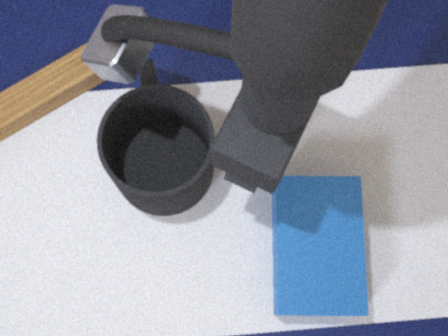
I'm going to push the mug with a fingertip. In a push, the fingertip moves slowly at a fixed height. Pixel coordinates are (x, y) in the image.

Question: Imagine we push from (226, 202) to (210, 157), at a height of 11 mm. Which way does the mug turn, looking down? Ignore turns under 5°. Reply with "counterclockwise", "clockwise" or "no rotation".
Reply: counterclockwise
